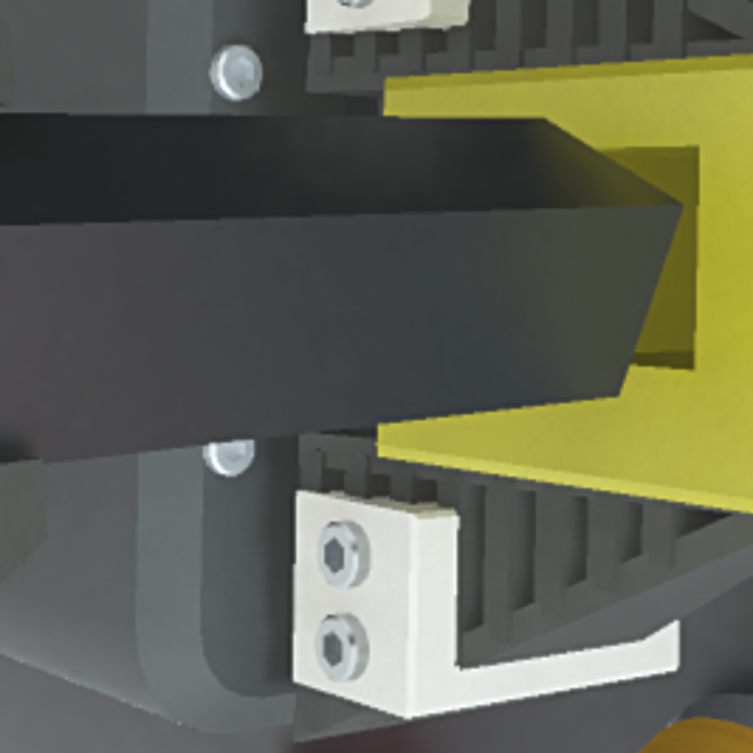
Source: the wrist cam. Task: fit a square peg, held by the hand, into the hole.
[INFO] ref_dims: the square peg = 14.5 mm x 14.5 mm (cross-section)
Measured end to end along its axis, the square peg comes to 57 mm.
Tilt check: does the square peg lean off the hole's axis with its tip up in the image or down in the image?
up
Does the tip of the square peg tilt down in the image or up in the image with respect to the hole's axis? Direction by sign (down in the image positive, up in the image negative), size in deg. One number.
-3
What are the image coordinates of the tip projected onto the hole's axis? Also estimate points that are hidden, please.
[581, 255]
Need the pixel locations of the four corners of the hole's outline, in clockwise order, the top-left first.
[536, 149], [700, 145], [695, 370], [532, 356]
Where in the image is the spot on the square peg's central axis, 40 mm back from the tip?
[76, 281]
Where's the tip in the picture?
[581, 254]
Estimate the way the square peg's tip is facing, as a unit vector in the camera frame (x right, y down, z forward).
[0.78, -0.03, 0.62]
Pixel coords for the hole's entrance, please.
[612, 255]
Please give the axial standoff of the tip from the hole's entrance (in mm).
3 mm
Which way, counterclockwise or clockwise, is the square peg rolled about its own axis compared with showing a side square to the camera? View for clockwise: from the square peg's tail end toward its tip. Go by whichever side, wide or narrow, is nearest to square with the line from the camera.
clockwise
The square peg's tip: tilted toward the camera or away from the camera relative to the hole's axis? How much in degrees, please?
toward, 3°
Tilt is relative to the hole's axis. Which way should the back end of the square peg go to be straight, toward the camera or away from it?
Toward the camera, by 3°.
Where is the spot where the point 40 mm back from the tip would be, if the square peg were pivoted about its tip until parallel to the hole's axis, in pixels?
[95, 249]
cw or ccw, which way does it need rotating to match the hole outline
ccw
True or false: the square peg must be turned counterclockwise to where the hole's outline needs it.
True
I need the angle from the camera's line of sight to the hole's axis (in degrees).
42°
